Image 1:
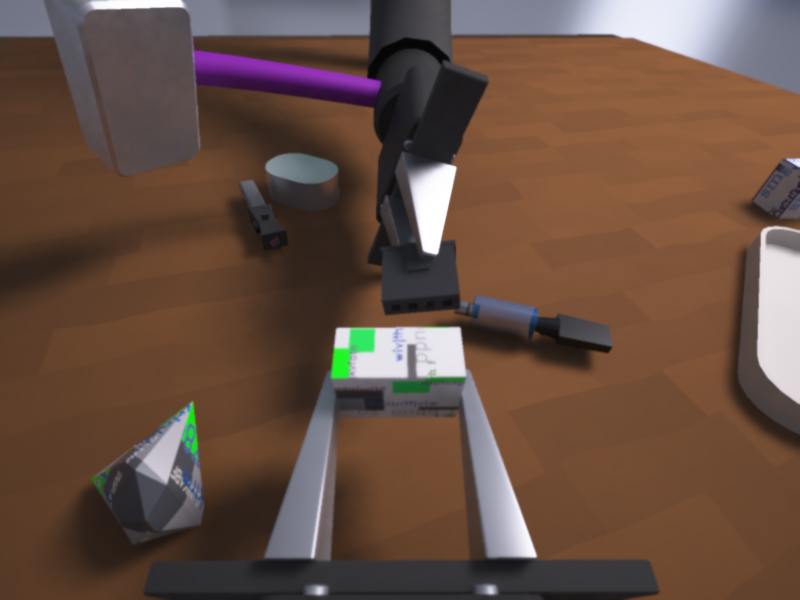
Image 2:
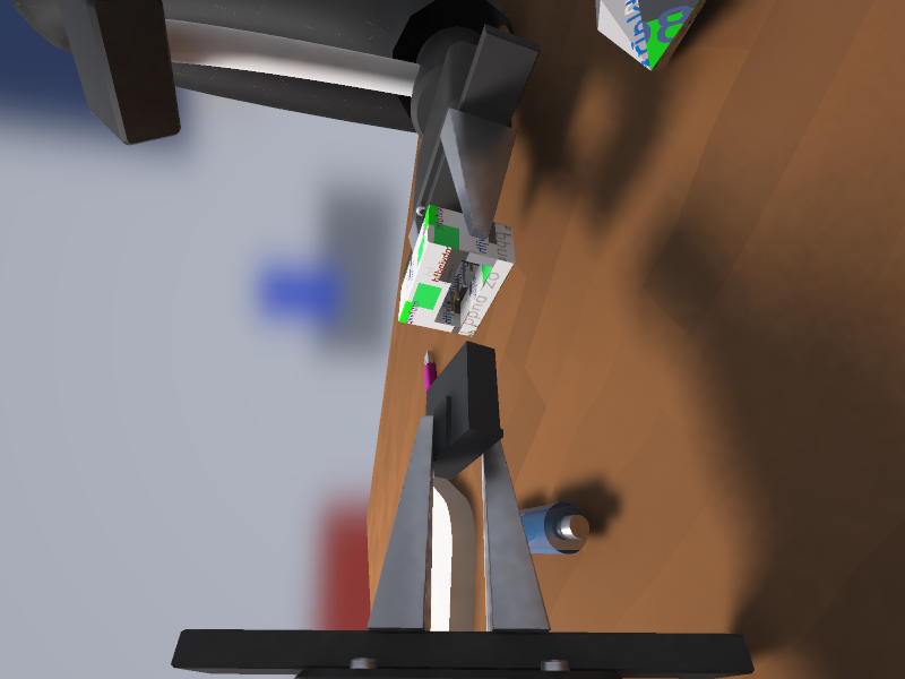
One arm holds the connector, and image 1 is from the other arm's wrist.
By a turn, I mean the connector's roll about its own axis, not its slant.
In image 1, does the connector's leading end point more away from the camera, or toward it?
Toward
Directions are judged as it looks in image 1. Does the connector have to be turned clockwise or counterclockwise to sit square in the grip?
Clockwise
